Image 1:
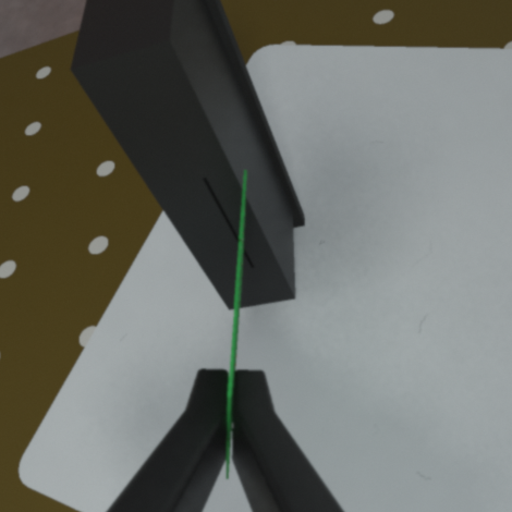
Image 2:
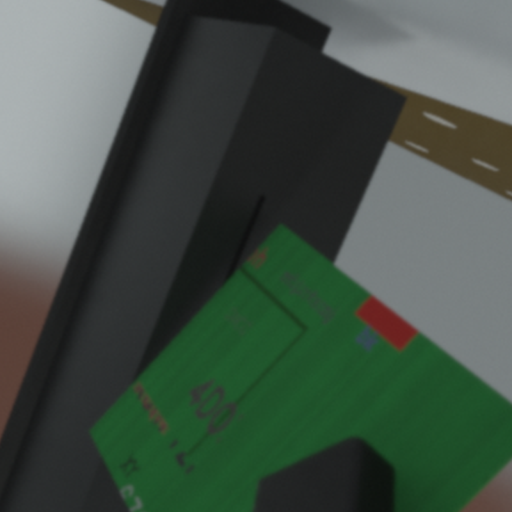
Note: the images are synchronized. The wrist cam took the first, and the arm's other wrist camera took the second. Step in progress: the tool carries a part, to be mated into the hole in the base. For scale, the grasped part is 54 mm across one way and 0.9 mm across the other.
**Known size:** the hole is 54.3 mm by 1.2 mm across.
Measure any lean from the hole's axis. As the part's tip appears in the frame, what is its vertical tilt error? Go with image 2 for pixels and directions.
Tip tilted up

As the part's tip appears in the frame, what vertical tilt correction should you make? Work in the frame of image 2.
Tip tilted down

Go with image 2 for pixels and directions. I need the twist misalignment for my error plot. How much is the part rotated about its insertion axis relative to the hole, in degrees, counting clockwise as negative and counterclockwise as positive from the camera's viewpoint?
-20.1°

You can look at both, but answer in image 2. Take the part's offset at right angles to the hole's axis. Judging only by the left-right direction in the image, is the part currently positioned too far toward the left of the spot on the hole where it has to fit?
Yes

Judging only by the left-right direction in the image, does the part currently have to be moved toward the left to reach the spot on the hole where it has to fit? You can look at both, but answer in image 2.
No

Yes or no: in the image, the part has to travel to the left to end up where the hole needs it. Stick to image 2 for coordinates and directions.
No

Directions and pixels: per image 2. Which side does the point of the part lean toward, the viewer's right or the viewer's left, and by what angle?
The viewer's right, 1.5°

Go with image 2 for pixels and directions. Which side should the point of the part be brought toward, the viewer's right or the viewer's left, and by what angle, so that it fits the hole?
The viewer's left, 1.5°

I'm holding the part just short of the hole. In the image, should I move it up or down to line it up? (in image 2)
down
